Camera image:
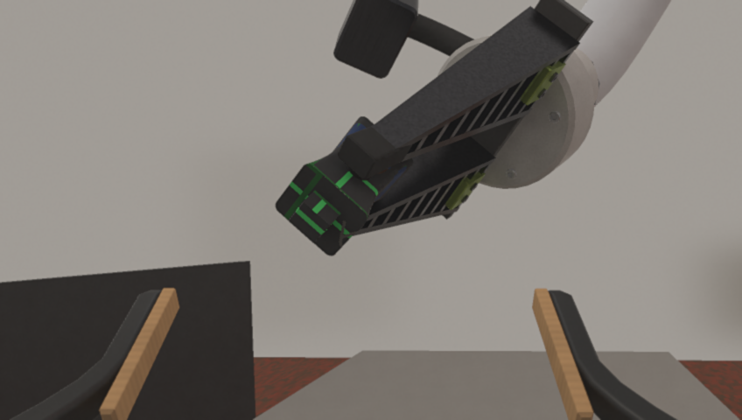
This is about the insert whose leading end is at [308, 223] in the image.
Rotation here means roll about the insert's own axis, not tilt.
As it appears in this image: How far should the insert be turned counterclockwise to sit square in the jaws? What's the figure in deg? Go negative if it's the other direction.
+9
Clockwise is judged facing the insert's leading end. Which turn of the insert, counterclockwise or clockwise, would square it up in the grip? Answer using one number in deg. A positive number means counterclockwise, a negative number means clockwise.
+9
